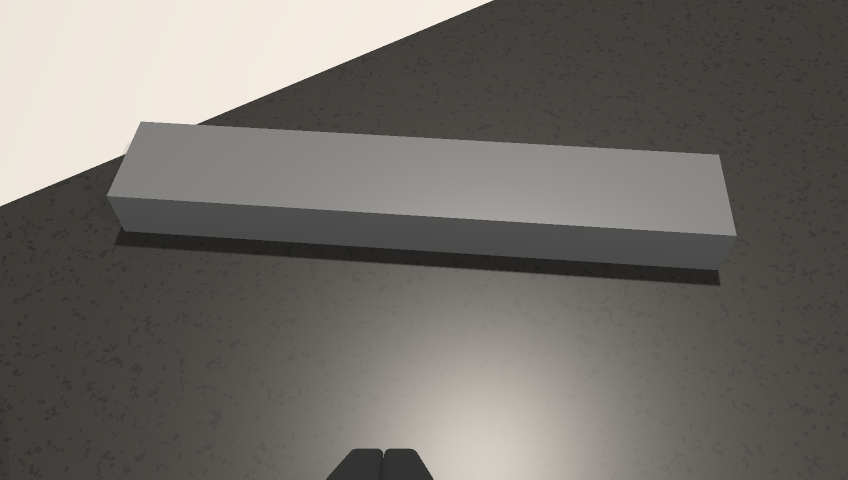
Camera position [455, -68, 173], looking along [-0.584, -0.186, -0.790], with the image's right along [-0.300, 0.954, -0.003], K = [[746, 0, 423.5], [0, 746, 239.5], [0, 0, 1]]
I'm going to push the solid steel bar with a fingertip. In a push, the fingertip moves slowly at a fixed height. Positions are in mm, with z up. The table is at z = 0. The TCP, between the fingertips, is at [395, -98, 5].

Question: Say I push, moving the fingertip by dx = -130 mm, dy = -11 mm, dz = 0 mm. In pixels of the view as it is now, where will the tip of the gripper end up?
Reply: [480, 91]

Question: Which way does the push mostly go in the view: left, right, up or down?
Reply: up

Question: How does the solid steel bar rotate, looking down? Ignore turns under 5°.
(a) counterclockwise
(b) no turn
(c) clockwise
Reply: a
